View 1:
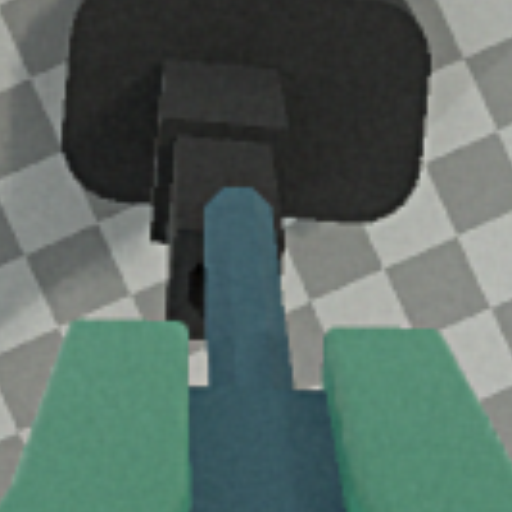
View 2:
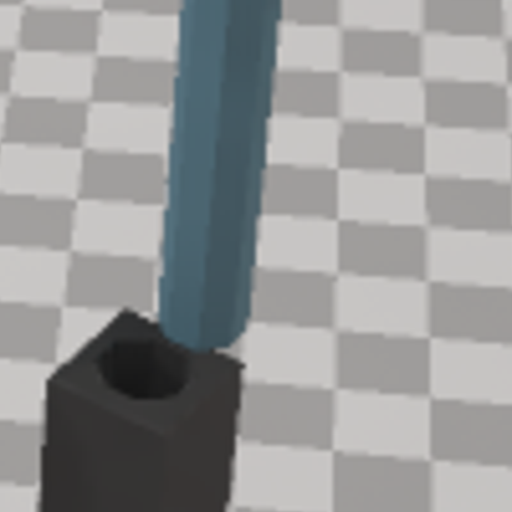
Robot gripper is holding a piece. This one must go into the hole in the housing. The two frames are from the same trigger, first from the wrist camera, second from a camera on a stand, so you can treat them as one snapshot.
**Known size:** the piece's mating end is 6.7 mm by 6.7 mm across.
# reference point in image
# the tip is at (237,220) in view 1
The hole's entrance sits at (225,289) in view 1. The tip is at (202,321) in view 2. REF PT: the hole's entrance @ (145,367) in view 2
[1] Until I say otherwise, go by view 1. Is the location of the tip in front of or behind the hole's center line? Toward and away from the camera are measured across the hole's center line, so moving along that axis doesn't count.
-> In front

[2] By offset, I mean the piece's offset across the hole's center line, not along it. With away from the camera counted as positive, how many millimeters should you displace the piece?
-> 7 mm

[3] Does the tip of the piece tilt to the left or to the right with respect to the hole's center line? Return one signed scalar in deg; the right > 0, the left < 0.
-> 0.2
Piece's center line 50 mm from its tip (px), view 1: (252,419)
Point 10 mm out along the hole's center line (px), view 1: (227,322)
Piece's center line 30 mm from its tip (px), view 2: (230,12)
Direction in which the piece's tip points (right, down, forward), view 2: [0.06, 0.76, 0.64]
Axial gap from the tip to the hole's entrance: 0.000 m
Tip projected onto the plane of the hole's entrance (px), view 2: (202,323)
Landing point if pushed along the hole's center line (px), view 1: (237,219)
